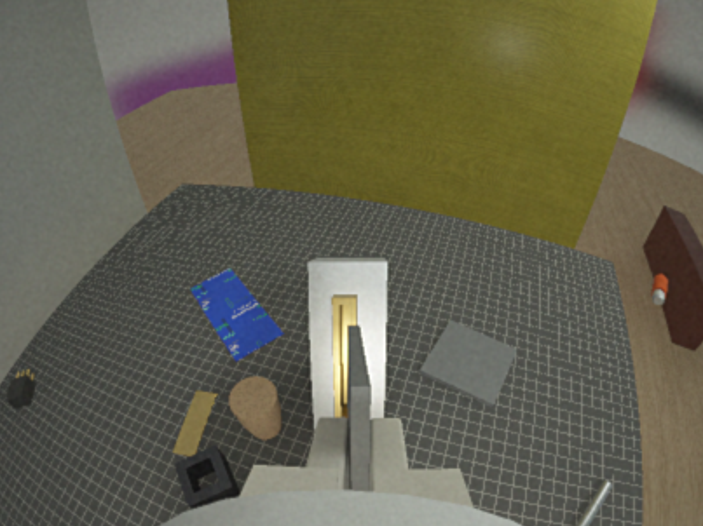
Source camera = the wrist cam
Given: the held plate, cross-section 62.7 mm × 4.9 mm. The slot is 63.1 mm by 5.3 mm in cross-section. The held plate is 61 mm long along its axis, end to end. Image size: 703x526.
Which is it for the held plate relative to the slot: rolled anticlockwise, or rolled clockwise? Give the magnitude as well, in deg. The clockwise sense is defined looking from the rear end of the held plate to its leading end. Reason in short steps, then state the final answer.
Across its leading end, its midline runs from [347, 400] to [359, 400]
Matched to the slot, that would run from [347, 400] to [359, 400]
So it's rolled about 0°
Answer: 0 deg

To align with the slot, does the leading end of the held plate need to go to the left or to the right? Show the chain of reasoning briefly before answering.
Leading end at [353, 400], slot at [344, 366]
Gap along the axis ≈ 40.5 mm
Pushed straight in, it lands at [356, 367]
Its miss has a component of 12.0 px to the right
Scale that way ≈ 1.98 px/mm
Offset = 12.0 / 1.98 = 6.1 mm
Answer: Left

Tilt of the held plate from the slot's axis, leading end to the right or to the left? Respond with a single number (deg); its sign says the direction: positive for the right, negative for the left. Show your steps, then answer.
Leading end at [353, 400]
50 mm back along its center line: [358, 470]
If it were straight, that would be at [346, 470]
The difference has a component of 11.8 px to the right
At about 3.42 px/mm, that's 11.8 / 3.42 = 3.5 mm
Its rear end leans asin(3.5 / 50) = 4° that way, so its leading end points to the left
Answer: -4

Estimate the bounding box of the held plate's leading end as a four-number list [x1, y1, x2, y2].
[347, 325, 360, 464]

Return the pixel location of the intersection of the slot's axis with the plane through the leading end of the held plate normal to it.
[338, 399]
